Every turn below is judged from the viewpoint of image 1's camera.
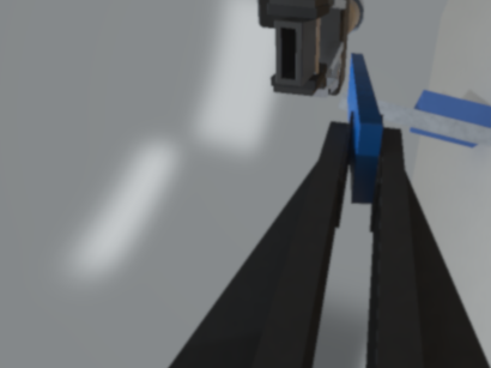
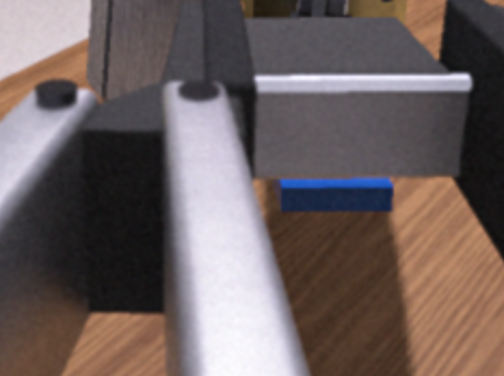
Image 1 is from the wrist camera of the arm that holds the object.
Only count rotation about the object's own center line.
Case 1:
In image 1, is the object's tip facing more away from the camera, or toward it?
Away
